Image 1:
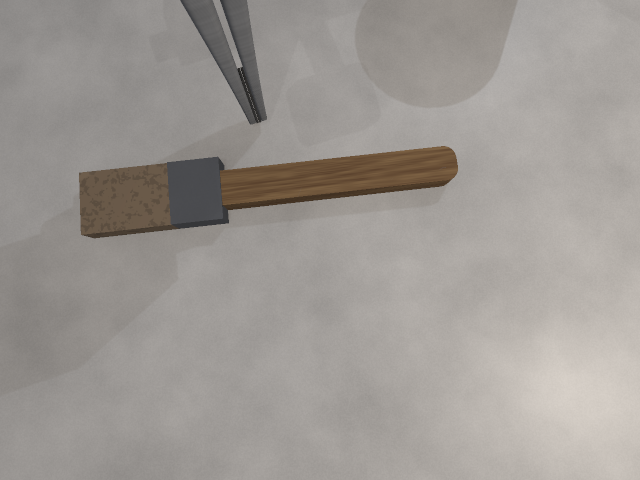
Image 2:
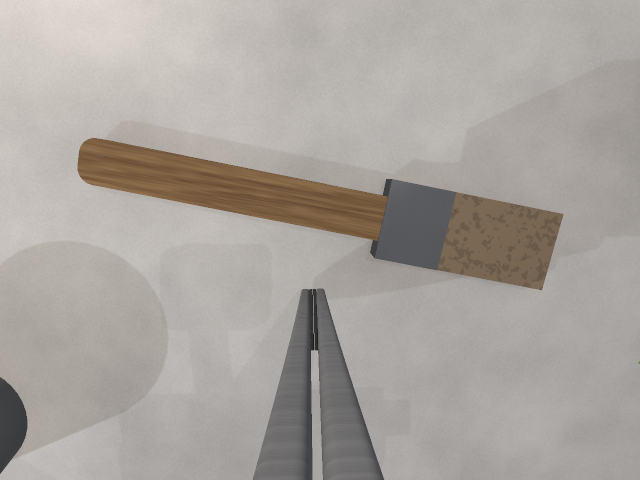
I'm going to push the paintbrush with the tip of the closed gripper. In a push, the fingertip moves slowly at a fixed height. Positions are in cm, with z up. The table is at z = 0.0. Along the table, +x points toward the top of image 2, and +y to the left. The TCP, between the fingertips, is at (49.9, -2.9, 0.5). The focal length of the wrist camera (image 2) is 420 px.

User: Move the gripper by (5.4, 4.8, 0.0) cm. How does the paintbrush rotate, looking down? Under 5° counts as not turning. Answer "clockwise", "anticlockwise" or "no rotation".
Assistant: clockwise
